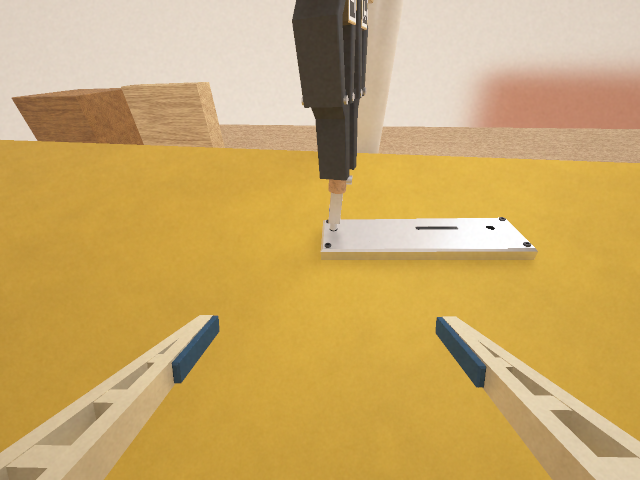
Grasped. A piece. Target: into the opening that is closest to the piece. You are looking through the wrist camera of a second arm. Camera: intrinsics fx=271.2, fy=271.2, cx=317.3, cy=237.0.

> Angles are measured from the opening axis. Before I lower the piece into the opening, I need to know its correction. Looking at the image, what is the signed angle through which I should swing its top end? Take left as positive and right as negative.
5°
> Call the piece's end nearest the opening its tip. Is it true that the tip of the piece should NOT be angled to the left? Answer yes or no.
yes
